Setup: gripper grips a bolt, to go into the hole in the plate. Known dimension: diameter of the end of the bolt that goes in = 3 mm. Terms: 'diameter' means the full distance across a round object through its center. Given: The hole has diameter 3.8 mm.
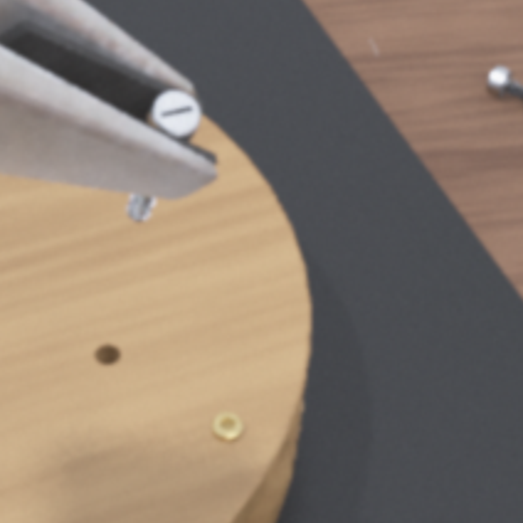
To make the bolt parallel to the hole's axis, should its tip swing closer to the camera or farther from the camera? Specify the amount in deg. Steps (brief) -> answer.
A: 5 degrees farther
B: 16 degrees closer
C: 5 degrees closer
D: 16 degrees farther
Tip at (137, 211)
20 mm back along its center line: (169, 131)
If it were straight, that would be at (141, 90)
The difference has a component of 33.0 px closer to the camera
At about 5.85 px/mm, that's 33.0 / 5.85 = 5.6 mm
Its rear end leans asin(5.6 / 20) = 16° that way, so its tip points farther from the camera
So: B
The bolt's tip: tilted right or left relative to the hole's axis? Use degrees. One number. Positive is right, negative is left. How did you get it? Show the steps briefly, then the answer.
Tip at (137, 211)
20 mm back along its center line: (169, 131)
If it were straight, that would be at (141, 90)
The difference has a component of 28.2 px right
At about 8.71 px/mm, that's 28.2 / 8.71 = 3.2 mm
Its rear end leans asin(3.2 / 20) = 9° that way, so its tip points left
So: -9
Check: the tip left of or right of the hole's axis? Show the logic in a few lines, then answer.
Tip at (137, 211), hole at (107, 354)
Gap along the axis ≈ 40.0 mm
Pushed straight in, it lands at (131, 415)
Its miss has a component of 25.5 px right
Scale that way ≈ 7.12 px/mm
Offset = 25.5 / 7.12 = 3.6 mm
So: Right
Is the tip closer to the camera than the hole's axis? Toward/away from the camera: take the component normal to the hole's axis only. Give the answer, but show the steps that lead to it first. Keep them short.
Tip at (137, 211), hole at (107, 354)
Gap along the axis ≈ 40.0 mm
Pushed straight in, it lands at (131, 415)
Its miss has a component of 60.1 px closer to the camera
Scale that way ≈ 5.65 px/mm
Offset = 60.1 / 5.65 = 10.6 mm
So: Yes
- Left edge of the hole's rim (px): (94, 354)
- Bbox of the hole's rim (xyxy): [94, 344, 120, 365]
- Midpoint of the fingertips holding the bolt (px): (188, 144)
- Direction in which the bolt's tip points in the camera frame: [-0.23, 0.54, 0.81]
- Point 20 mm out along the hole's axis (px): (109, 258)
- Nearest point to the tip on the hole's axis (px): (110, 151)
